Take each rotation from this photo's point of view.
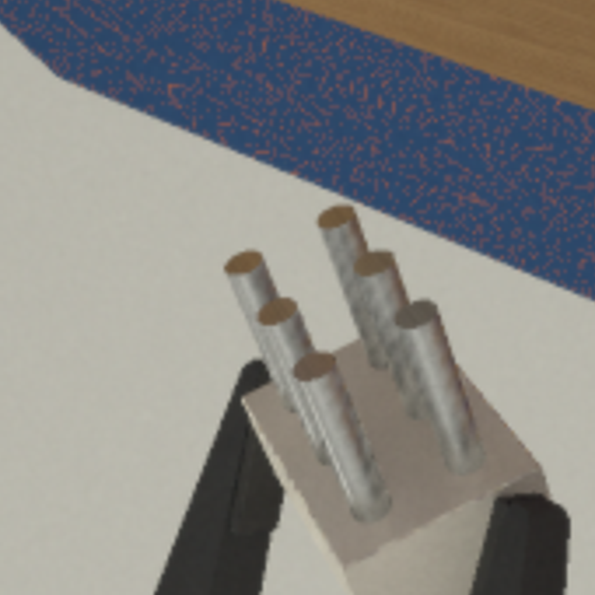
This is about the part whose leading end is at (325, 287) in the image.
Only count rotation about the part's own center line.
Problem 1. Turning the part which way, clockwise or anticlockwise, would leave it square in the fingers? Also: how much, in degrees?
Anticlockwise, 19 deg

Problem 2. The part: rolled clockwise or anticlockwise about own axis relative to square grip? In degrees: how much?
Clockwise, 19 deg
